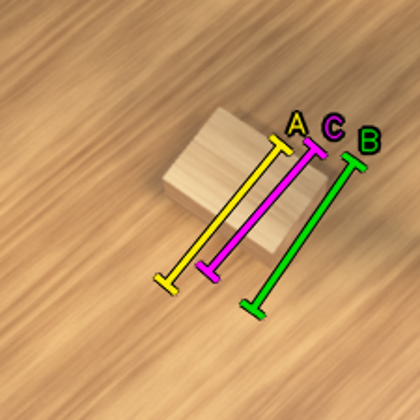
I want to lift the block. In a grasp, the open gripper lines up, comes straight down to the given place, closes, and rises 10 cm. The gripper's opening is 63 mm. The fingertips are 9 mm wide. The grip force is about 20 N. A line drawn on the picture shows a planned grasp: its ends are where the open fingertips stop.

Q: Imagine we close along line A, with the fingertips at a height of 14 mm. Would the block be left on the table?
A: No.
